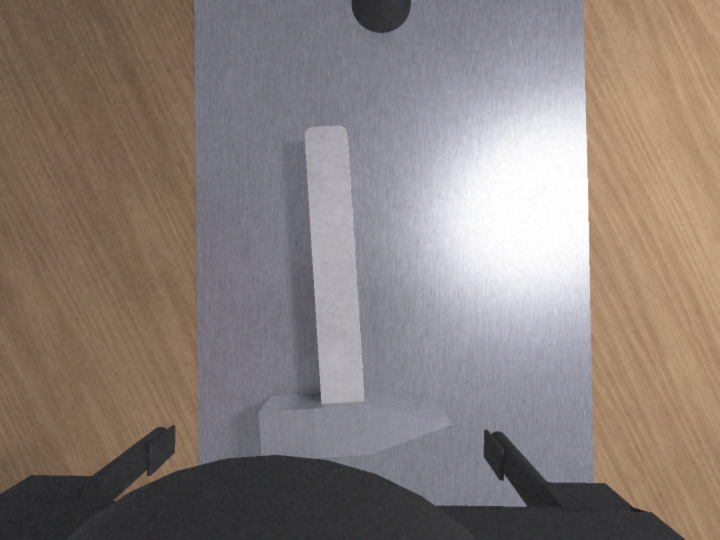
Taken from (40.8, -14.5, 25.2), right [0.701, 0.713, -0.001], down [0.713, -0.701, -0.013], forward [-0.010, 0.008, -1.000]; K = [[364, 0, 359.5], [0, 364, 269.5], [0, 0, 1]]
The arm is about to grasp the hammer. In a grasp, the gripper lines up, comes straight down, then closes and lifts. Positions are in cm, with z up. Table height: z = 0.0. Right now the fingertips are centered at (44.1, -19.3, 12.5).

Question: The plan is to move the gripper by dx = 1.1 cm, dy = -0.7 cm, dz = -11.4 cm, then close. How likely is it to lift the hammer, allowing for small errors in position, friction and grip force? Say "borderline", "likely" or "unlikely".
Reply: likely
